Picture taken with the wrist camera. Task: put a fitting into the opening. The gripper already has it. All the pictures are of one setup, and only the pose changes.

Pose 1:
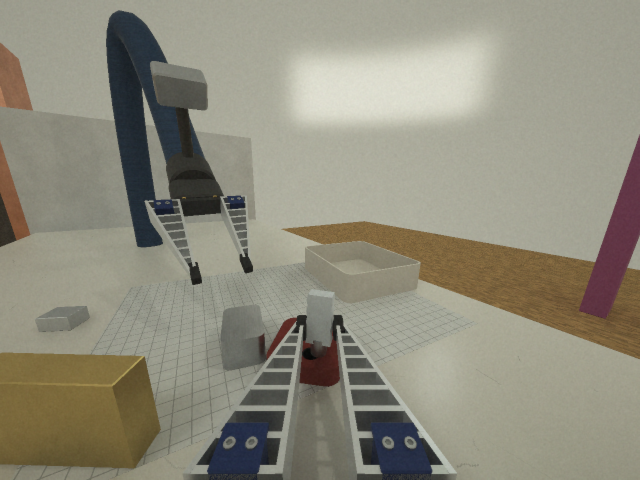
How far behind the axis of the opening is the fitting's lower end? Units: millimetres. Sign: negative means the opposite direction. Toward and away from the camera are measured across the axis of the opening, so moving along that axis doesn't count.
0

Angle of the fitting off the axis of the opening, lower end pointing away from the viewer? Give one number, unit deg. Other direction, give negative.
-1

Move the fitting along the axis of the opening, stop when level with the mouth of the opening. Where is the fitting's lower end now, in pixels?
(318, 353)

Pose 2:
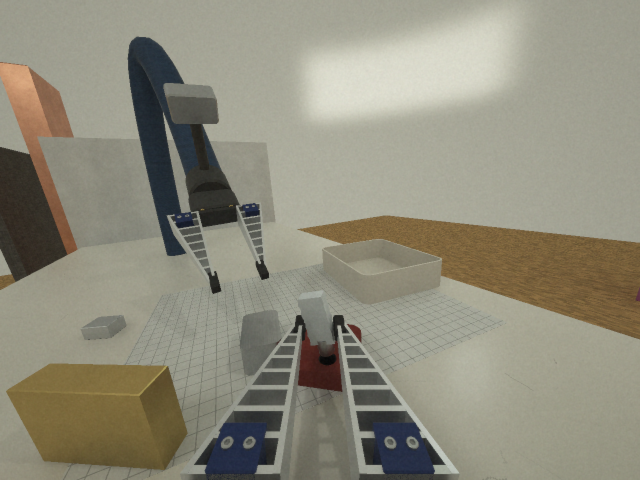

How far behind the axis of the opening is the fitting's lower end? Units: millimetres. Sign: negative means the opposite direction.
2

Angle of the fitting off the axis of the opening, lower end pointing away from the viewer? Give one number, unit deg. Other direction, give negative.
0

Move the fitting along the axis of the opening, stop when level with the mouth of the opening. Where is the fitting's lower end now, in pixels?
(327, 357)

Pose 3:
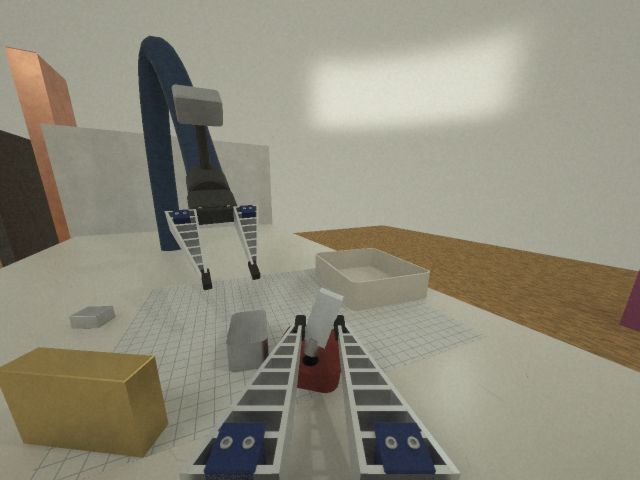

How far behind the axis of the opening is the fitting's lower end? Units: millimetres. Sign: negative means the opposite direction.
-5

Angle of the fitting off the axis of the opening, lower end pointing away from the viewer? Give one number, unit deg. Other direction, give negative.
-2

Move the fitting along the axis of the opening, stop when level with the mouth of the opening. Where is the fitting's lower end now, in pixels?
(310, 364)

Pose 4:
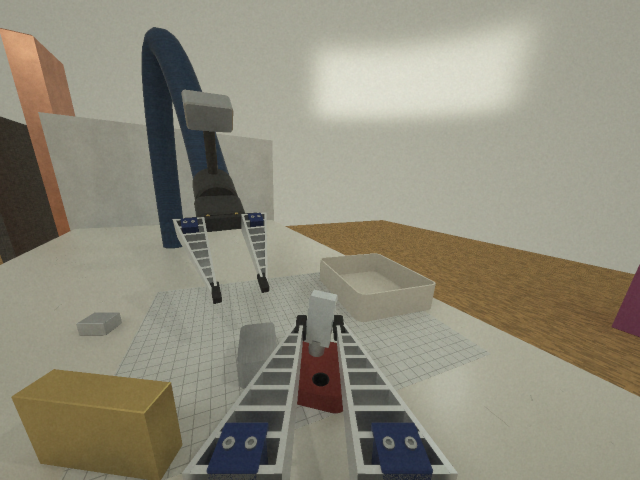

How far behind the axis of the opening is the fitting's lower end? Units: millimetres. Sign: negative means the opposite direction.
0

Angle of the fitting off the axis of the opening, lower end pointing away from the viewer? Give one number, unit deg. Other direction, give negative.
1

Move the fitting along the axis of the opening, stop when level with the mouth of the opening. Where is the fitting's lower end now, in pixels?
(315, 378)

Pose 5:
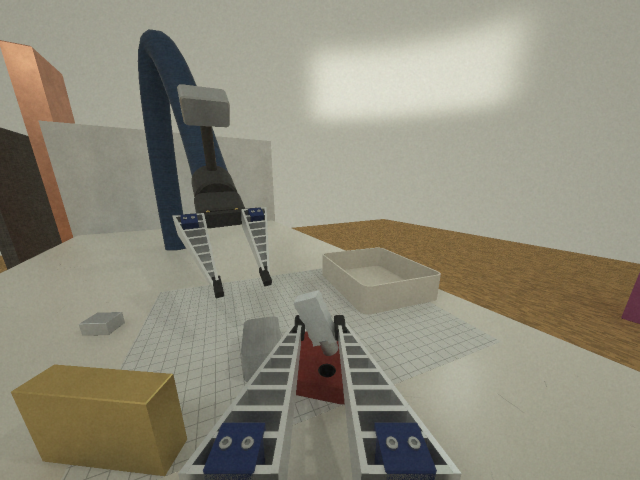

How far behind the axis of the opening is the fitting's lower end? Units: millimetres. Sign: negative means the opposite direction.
1

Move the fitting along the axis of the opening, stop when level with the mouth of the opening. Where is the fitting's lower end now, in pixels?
(330, 369)

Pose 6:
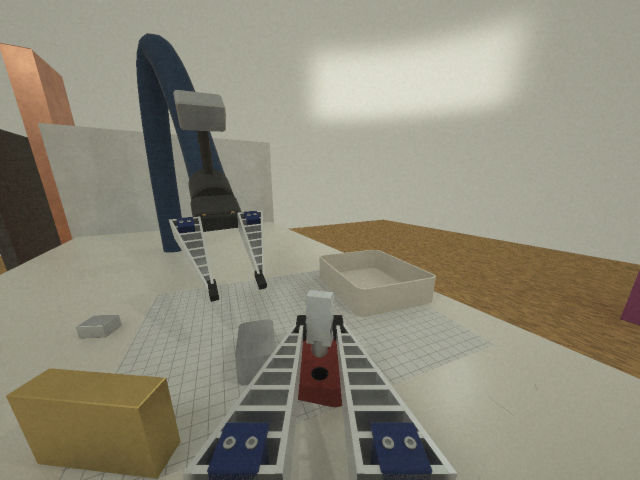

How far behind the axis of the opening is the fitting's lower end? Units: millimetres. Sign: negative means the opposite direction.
0

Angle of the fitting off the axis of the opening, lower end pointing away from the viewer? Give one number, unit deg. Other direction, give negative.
0

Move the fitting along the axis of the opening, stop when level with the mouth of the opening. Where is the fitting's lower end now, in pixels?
(319, 373)

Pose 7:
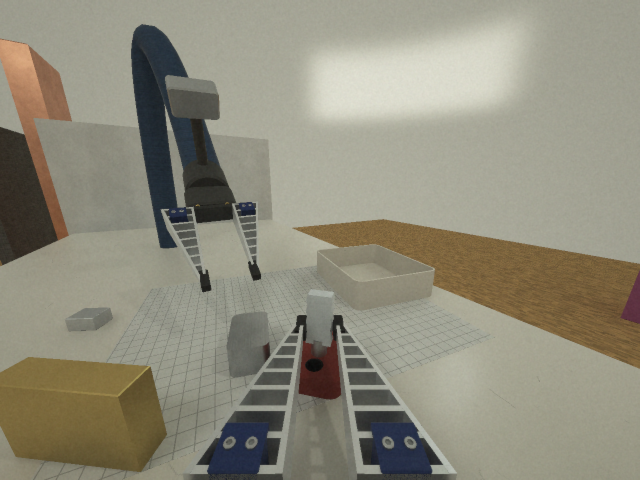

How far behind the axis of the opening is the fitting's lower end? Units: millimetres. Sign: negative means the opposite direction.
3

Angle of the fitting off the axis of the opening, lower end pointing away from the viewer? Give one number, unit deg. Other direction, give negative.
-2

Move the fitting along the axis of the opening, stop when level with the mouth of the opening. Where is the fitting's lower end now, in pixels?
(318, 362)

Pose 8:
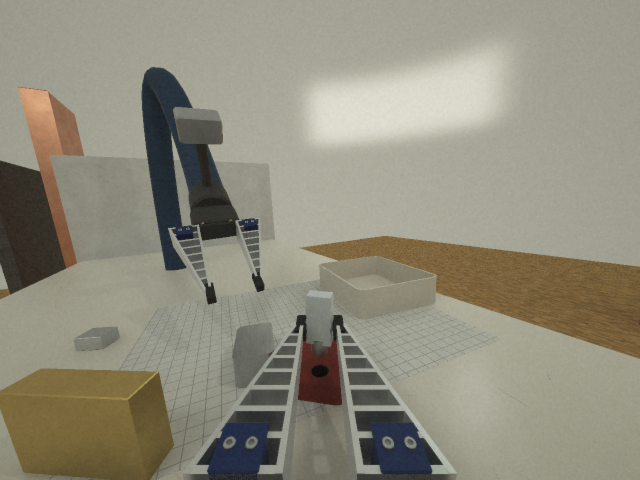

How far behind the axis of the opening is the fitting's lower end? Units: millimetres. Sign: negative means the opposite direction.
4

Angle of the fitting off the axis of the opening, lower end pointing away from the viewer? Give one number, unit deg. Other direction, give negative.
5

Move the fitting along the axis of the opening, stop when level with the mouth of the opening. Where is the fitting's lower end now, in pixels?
(320, 367)
